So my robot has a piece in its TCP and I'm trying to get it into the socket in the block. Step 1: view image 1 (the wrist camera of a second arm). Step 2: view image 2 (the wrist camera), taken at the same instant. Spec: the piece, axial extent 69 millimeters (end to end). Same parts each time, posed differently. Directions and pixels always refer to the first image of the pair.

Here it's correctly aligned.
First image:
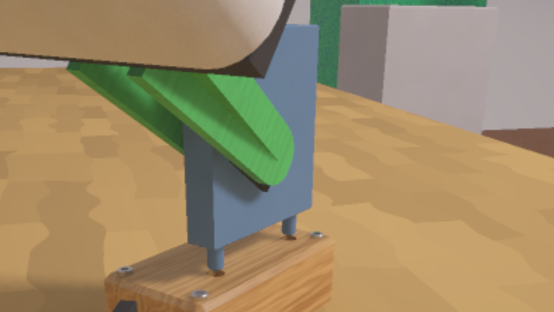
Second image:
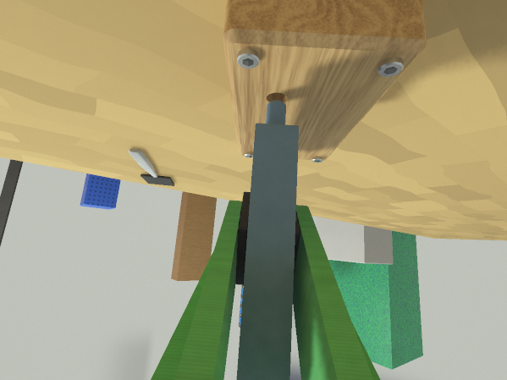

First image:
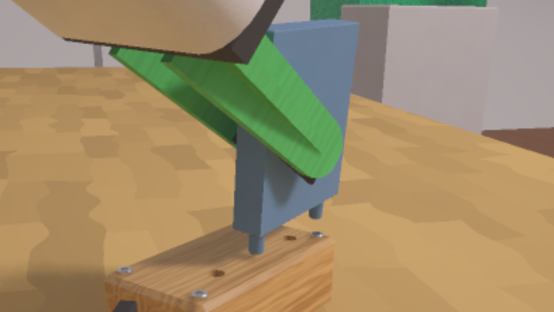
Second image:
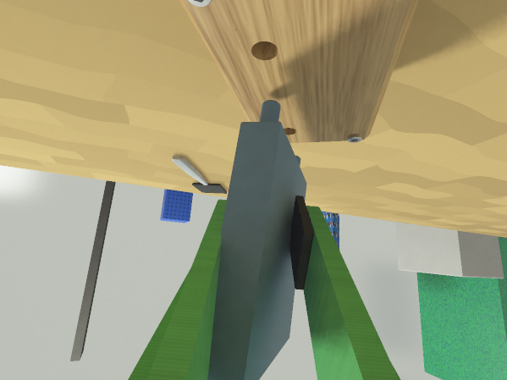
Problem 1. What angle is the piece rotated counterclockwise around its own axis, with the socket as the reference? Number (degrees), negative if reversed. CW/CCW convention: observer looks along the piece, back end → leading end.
3

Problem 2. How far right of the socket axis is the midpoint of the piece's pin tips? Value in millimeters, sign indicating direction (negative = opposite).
11.1
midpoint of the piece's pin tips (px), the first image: [287, 233]

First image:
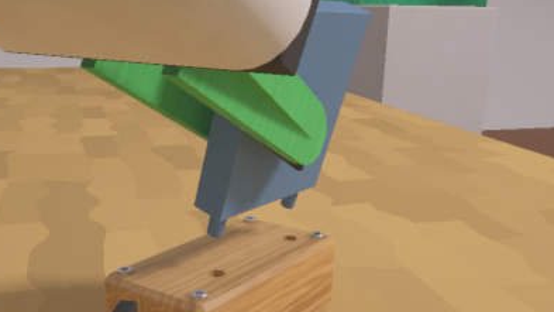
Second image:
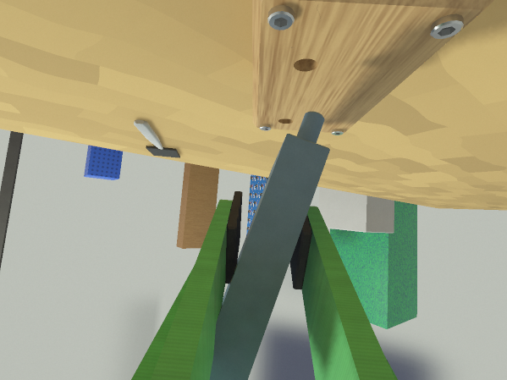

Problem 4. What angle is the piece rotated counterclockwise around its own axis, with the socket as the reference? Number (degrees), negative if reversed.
0

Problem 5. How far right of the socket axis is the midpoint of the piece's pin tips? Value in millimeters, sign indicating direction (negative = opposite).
-0.6
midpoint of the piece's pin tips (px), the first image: [253, 219]

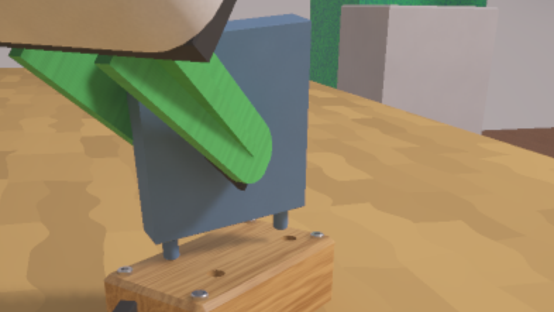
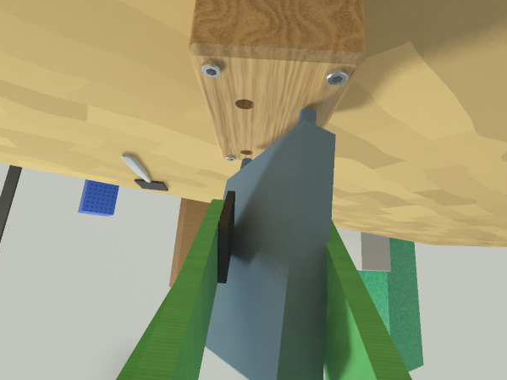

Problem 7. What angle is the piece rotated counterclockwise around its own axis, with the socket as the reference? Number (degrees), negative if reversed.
-26

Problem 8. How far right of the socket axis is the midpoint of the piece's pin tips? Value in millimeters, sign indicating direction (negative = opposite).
-9.0
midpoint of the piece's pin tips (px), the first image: [228, 241]
